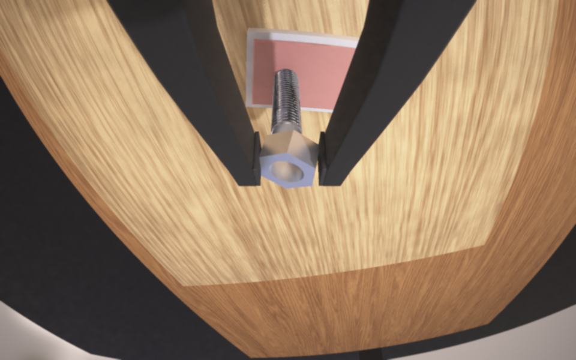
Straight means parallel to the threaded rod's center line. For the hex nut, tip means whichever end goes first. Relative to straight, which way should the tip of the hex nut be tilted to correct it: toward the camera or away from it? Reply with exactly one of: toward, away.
away
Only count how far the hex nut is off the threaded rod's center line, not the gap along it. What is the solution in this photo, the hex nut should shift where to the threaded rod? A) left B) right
A
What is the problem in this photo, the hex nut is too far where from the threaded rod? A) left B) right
B
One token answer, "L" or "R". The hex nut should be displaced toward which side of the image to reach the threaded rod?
L
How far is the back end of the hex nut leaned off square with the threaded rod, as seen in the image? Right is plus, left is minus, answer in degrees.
-13.5°
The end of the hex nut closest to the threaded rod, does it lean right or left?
It leans right.
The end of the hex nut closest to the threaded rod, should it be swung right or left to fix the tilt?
It should be swung left.
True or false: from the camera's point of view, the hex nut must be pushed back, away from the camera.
False
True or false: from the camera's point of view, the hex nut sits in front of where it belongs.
False
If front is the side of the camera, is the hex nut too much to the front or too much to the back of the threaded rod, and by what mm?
Too much to the back, 4.1 mm.
